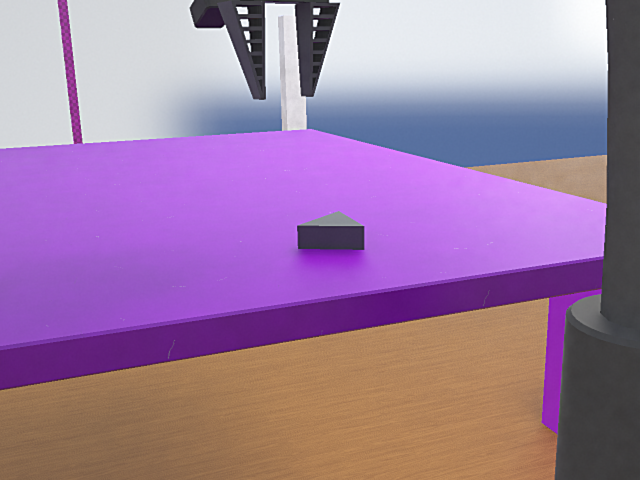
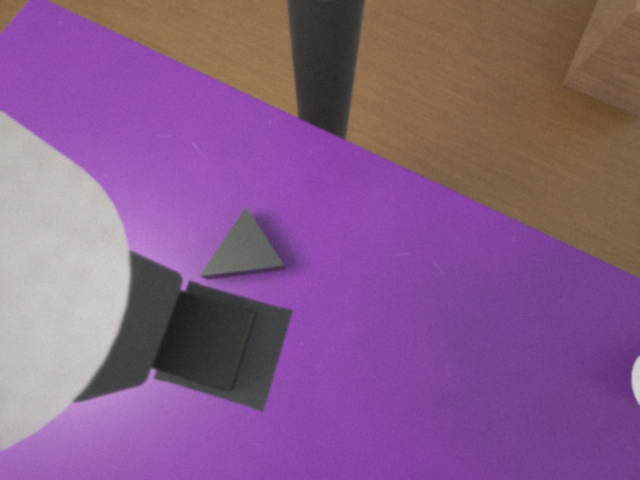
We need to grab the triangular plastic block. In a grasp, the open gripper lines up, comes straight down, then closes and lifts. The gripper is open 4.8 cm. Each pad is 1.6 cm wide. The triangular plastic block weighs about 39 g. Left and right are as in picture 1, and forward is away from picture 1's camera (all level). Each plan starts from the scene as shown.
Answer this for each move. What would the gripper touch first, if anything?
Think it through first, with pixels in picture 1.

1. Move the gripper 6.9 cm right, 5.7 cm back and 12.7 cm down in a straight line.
Path of the gripper's tip: [283, 97] to [359, 239]
Height above the table: 13.4 cm to 0.7 cm
After 13.8 cm, a finger hits the triangular plastic block at [323, 226].
Answer: The triangular plastic block

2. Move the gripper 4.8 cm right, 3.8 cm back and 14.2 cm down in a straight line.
Path of the gripper's tip: [283, 97] to [337, 249]
Height above the table: 13.4 cm to -0.8 cm
After 12.2 cm, a finger hits the triangular plastic block at [304, 223].
Answer: The triangular plastic block

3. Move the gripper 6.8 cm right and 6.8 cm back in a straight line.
Path of the gripper's tip: [283, 97] to [358, 100]
Height above the table: 13.4 cm to 13.4 cm
Nothing is in the way.
Answer: Nothing

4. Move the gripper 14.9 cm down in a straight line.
Path of the gripper's tip: [283, 97] to [289, 247]
Height above the table: 13.4 cm to -1.5 cm
After 13.5 cm, a finger hits the table at [307, 227].
Answer: The table
